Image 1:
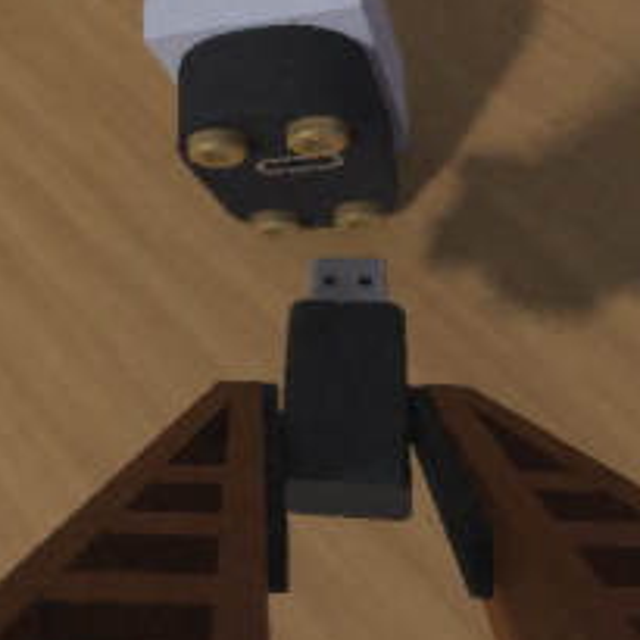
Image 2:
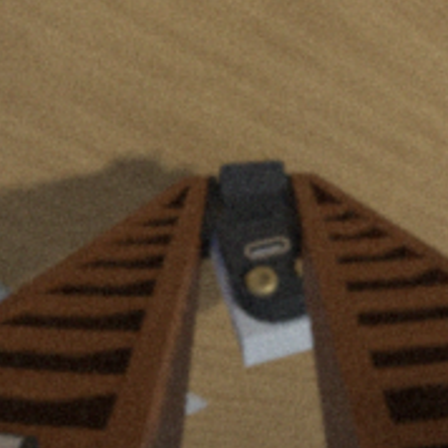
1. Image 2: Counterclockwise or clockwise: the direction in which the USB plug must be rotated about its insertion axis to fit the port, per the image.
counterclockwise
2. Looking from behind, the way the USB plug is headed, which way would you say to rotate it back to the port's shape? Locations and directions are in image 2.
Counterclockwise.
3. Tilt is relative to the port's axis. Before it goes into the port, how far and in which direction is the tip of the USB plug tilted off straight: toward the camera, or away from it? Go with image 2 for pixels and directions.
22° away from the camera
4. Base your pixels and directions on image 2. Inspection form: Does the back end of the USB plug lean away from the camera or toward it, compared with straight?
The back end leans 22° toward the camera.
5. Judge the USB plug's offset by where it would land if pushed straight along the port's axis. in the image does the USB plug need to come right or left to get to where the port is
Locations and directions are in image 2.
right
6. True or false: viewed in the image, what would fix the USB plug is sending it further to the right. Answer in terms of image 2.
True
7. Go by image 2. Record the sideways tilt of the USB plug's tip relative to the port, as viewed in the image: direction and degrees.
Left, 5°
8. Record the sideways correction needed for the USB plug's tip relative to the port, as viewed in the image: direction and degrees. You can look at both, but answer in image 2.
Right, 5°
